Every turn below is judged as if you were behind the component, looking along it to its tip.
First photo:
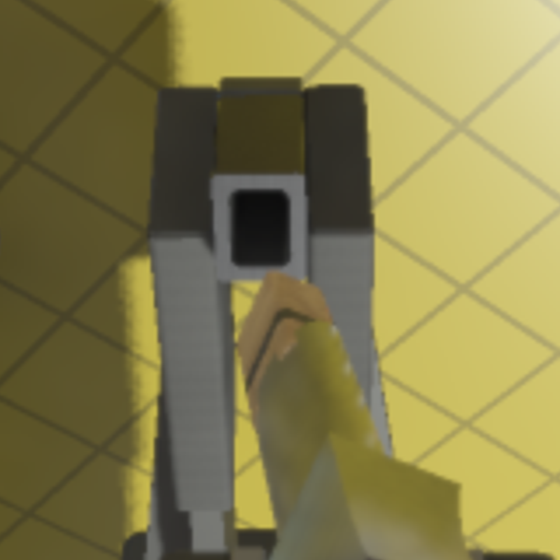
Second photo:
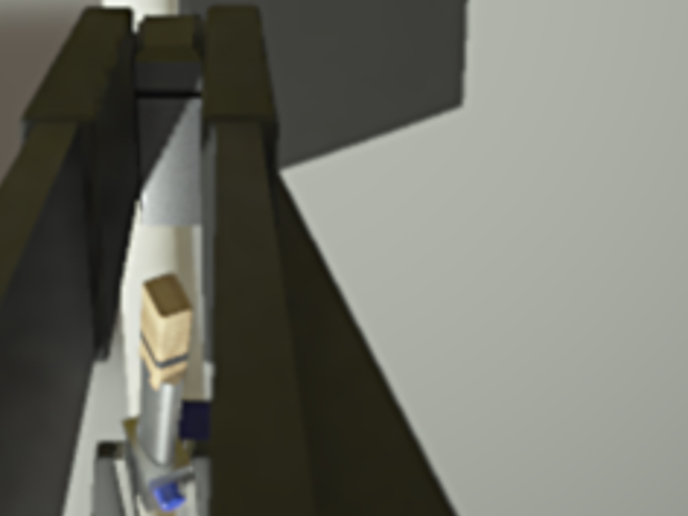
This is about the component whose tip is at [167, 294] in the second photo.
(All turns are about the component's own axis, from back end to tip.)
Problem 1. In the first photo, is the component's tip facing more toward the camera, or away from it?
Away

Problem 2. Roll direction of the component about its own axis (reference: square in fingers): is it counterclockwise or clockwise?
Clockwise

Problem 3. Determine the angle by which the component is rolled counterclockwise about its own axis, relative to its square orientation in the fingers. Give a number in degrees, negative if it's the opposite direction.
-25
